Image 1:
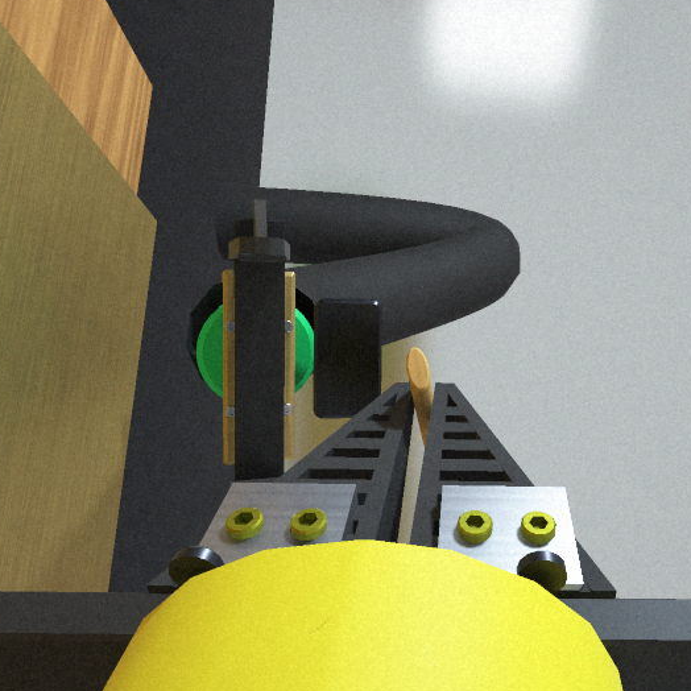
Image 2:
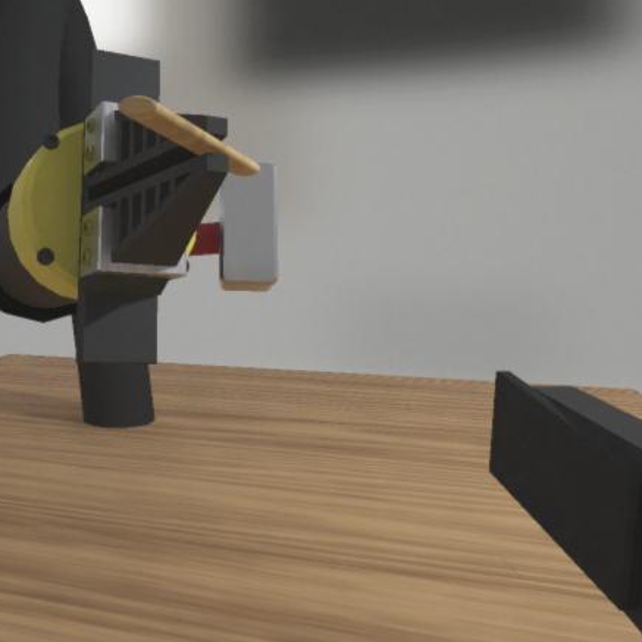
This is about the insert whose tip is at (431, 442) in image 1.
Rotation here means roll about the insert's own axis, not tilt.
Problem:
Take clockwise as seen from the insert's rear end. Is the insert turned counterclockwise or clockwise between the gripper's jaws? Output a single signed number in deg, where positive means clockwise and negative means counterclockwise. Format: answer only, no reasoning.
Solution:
-13.2

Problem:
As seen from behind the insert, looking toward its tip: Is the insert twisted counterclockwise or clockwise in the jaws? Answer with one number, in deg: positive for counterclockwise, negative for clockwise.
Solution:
13.2

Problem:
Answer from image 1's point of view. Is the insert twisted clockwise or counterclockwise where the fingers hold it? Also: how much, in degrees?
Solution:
counterclockwise, 13.2 deg

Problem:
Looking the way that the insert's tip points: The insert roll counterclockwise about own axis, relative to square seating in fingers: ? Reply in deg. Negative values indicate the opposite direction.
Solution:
13.2
